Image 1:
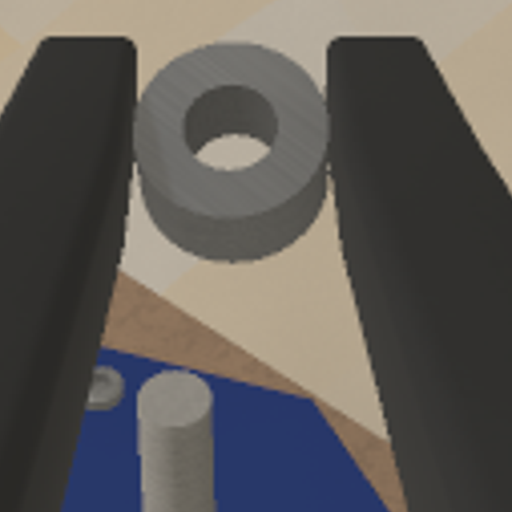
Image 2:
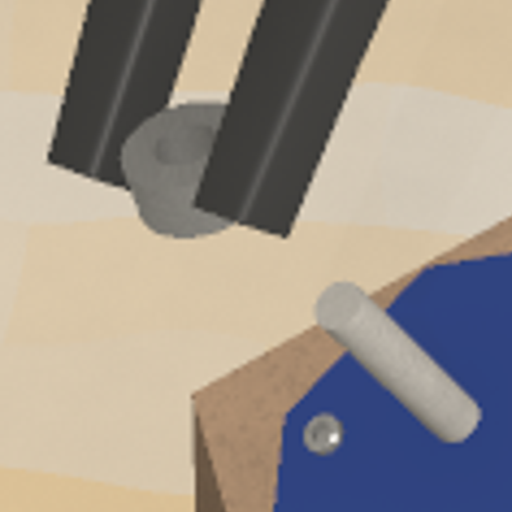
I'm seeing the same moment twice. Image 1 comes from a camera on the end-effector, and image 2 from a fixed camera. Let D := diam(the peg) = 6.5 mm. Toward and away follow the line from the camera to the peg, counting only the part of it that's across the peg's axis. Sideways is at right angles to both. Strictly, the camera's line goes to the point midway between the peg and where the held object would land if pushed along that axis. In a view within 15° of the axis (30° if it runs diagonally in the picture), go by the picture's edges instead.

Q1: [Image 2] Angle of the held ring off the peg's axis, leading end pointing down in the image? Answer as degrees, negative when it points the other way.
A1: 21
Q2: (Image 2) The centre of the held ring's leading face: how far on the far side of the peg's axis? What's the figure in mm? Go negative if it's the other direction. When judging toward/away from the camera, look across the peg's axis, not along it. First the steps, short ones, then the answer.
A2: Image 2: leading end at (203, 195), peg at (338, 305)
Image 1: leading end at (234, 175), peg at (174, 398)
Let g be the gap along the axis, d the offset away from image 2's camera, and s the offset downward in image 2
s ≈ 1.8 mm
In image 2 it looks 20.1 mm out along the axis: 0.65 g + 0.76 d = 20.1
In image 1 it looks 16.7 mm out along the axis: 0.7 g - 0.28 d + 0.65 s = 16.7
Solving: g = 24.4 mm, d = 5.6 mm
Answer: 5.6
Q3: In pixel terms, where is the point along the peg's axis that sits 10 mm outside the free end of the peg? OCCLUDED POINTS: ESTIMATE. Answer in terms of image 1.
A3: (170, 310)
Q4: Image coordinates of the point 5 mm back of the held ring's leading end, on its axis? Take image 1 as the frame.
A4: (231, 144)
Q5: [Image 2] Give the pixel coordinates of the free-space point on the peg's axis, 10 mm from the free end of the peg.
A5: (298, 266)
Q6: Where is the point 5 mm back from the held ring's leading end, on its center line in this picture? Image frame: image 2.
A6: (191, 162)
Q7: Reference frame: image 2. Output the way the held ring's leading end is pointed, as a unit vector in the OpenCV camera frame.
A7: [0.28, 0.73, 0.63]
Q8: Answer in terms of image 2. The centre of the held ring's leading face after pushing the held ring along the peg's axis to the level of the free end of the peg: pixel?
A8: (303, 291)
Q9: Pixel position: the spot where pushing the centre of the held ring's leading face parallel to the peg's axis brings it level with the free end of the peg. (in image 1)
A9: (239, 399)
